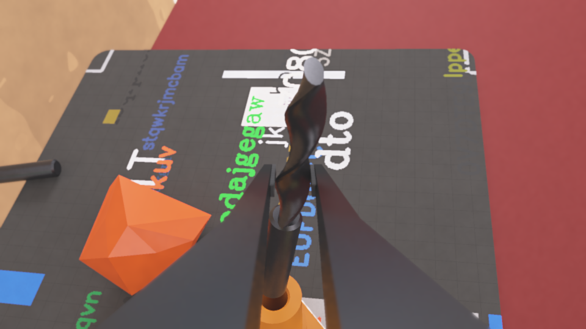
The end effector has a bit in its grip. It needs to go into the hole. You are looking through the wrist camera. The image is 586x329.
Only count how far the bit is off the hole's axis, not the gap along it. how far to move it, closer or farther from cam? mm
farther, 0.9 mm
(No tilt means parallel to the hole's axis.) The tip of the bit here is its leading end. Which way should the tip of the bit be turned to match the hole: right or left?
Right
